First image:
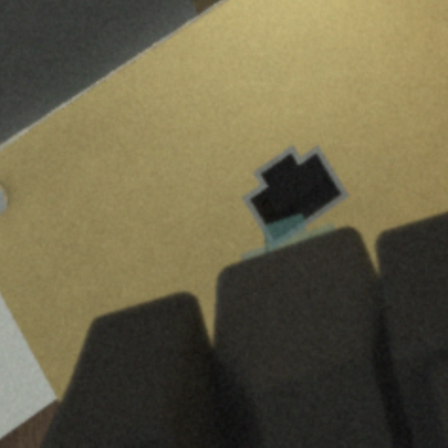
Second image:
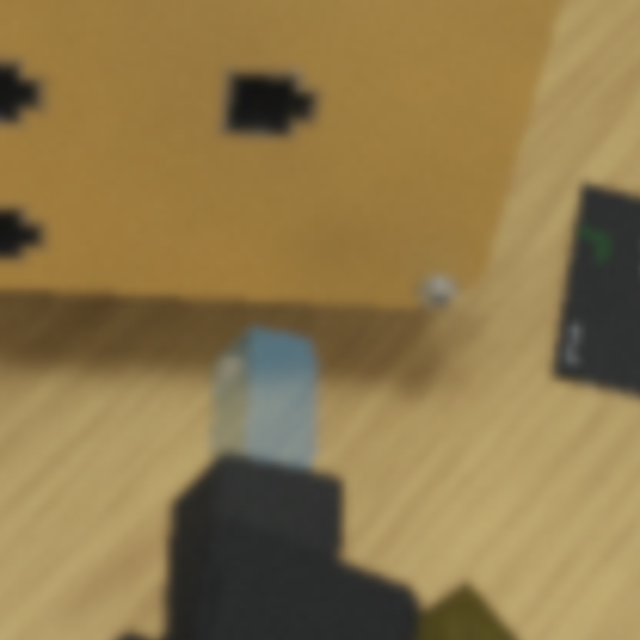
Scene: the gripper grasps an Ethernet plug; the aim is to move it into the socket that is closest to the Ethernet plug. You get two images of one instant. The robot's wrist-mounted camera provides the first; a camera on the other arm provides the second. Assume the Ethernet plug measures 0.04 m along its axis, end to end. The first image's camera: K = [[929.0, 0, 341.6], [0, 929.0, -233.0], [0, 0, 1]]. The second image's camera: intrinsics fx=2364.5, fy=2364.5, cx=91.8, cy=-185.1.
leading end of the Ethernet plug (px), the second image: (261, 351)
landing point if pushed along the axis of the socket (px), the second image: (261, 104)
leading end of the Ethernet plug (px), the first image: (294, 265)
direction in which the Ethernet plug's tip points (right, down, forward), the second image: [0.08, -0.80, 0.60]
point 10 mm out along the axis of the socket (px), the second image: (261, 179)

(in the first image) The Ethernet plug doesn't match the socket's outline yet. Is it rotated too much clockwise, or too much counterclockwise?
It's rotated too much clockwise.

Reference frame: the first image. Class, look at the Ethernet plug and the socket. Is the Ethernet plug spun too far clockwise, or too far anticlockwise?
clockwise
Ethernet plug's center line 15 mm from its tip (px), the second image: (255, 487)
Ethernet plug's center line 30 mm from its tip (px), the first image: (314, 375)
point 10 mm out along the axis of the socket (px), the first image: (295, 215)

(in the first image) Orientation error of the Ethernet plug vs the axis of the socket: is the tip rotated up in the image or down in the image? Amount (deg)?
0°
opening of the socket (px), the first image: (295, 196)
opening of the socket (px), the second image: (261, 104)

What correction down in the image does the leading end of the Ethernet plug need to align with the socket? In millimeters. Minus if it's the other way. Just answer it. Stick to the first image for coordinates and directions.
0.0

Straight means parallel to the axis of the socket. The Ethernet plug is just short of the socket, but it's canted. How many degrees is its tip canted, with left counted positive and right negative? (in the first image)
+4°

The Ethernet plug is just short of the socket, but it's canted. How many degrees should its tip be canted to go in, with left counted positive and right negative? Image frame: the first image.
-4°
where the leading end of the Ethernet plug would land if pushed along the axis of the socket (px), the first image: (295, 196)

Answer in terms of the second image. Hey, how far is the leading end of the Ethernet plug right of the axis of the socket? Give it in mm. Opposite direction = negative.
0.0
